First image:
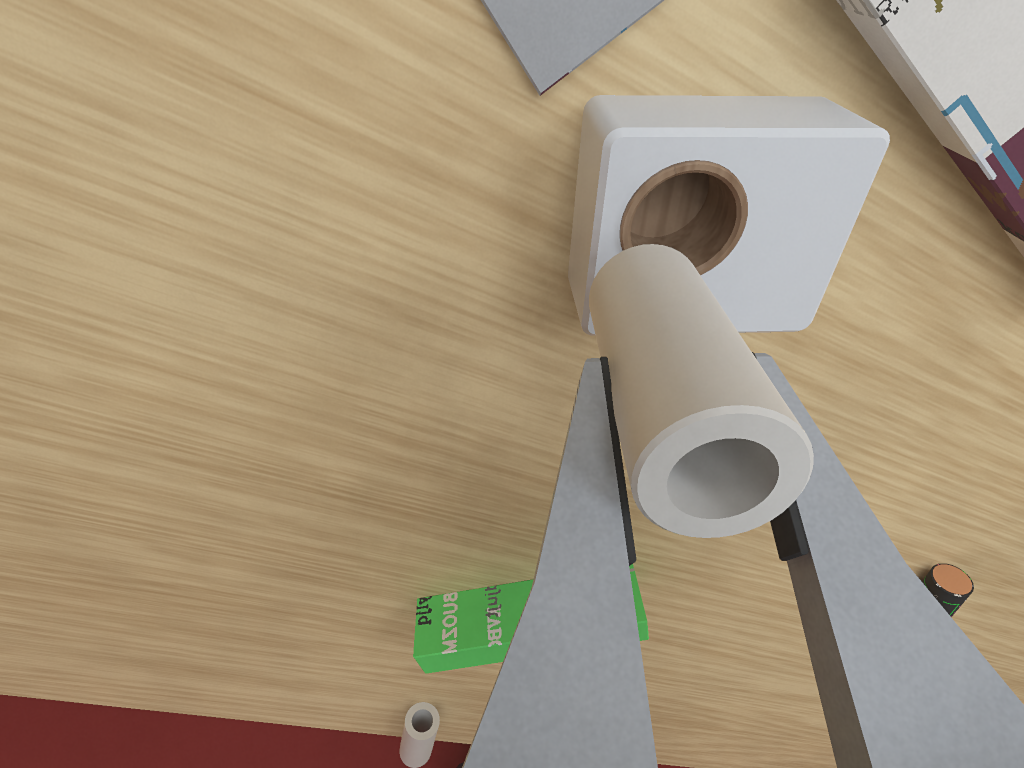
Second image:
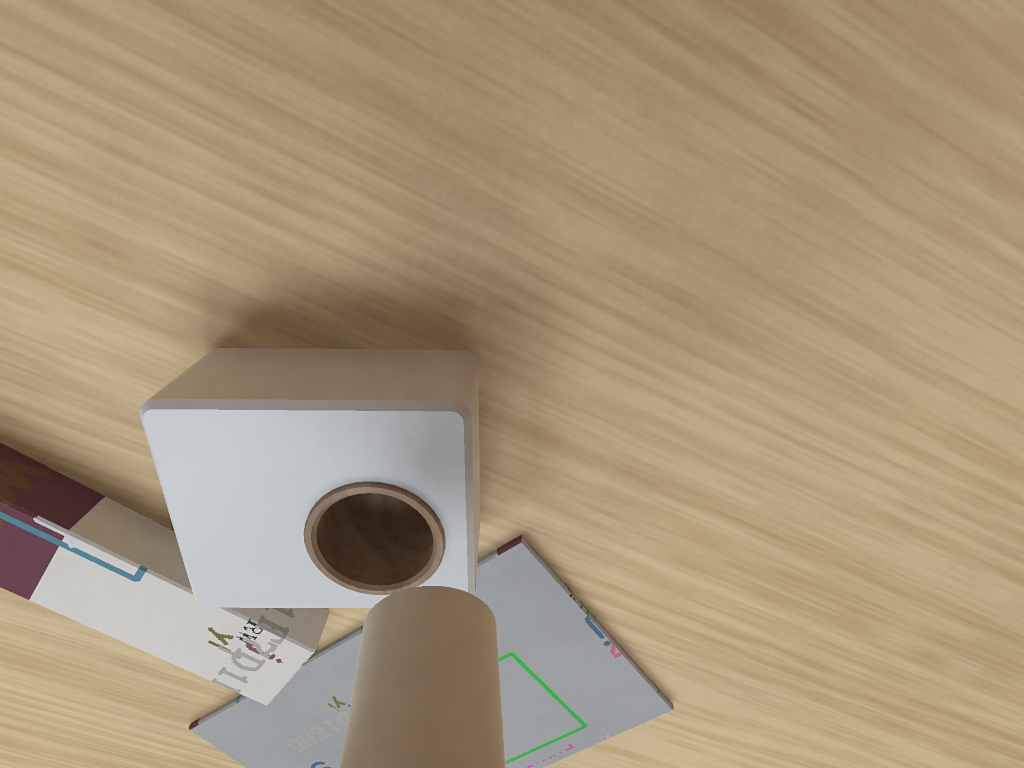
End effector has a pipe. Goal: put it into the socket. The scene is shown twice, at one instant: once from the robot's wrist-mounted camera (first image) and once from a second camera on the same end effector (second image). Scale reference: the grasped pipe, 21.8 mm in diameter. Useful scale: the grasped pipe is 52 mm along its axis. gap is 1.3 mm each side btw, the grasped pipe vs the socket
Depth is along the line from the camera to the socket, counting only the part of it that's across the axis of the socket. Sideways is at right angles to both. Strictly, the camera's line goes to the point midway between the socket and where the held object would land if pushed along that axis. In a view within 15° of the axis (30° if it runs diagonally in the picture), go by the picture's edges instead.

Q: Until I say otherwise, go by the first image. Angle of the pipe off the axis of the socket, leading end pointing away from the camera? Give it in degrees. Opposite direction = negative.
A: 8
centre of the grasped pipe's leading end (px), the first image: (644, 297)
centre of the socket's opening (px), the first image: (684, 227)
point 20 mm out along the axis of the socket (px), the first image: (713, 270)
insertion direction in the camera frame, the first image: [-0.06, -0.64, 0.76]
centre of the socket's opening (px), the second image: (374, 543)
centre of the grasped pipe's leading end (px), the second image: (430, 630)
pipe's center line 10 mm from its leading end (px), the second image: (427, 689)
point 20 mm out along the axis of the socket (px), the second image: (350, 621)
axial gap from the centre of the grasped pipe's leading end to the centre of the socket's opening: 24.7 mm
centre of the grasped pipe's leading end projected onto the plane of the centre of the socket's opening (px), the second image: (445, 531)
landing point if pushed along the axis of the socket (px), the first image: (618, 240)

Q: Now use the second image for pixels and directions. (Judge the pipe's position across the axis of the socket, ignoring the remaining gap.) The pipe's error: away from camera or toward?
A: Toward the camera.

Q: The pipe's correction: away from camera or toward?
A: Away from the camera.

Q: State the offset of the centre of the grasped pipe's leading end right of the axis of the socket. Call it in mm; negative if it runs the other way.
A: 13.6

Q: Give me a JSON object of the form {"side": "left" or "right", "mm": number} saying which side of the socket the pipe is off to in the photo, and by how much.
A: {"side": "right", "mm": 13.6}
